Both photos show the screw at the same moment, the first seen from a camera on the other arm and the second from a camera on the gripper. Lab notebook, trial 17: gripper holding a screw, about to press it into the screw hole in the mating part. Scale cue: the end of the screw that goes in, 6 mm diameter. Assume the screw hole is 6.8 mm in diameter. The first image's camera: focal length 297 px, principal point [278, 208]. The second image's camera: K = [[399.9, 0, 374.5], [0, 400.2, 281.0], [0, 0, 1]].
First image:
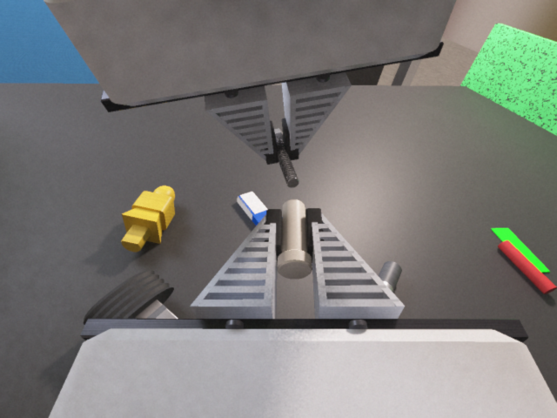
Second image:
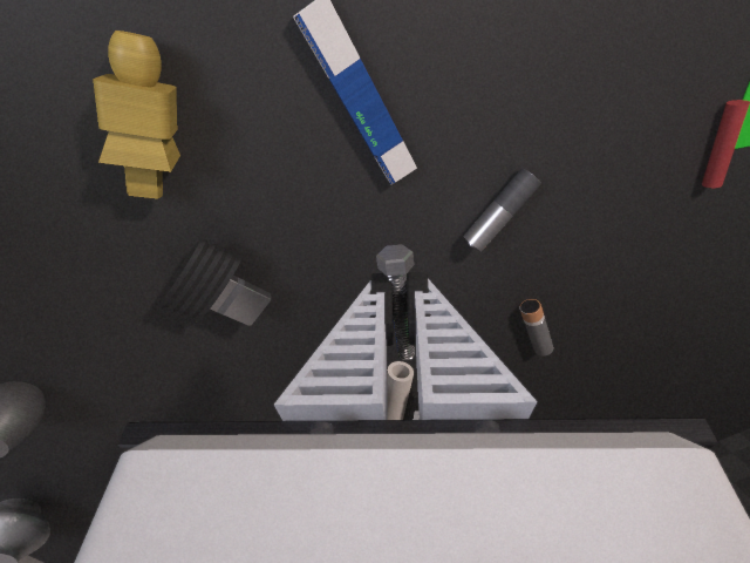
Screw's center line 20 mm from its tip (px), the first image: [283, 158]
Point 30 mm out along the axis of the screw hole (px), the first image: [292, 165]
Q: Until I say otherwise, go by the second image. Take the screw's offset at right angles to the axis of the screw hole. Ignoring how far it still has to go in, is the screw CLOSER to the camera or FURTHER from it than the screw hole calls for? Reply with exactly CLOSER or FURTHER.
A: CLOSER
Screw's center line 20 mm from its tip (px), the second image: [401, 310]
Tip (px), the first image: [293, 183]
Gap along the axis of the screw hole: 12.2 mm
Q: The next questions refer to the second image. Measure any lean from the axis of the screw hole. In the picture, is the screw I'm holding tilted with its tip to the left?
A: No
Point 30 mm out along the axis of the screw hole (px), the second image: [413, 309]
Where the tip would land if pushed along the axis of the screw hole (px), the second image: [401, 378]
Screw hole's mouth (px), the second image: [400, 371]
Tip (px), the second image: [406, 354]
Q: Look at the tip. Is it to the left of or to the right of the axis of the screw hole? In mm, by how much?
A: 0.8 mm right
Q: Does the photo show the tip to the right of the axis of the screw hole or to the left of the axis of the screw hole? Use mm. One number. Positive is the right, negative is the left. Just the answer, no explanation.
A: 0.8
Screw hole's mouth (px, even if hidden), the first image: [293, 207]
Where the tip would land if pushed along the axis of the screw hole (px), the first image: [293, 202]
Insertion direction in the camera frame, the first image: [-0.02, 0.73, -0.69]
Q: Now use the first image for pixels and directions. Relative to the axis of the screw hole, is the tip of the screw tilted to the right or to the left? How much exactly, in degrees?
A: 13° right
